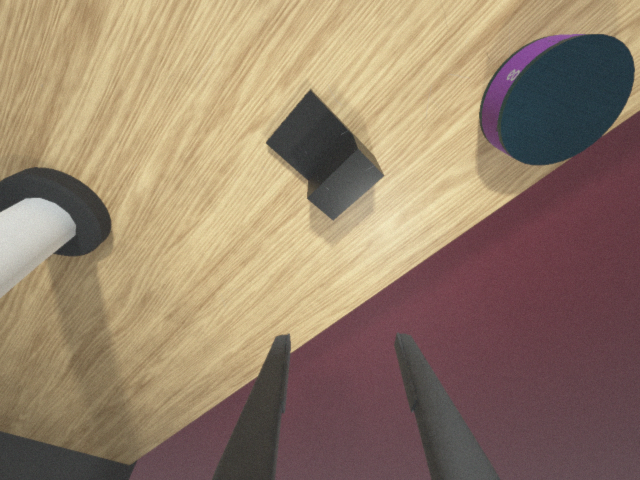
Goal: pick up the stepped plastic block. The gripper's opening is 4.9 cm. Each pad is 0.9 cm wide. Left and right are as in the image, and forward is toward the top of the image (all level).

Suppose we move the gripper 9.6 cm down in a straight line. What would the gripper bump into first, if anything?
Nothing
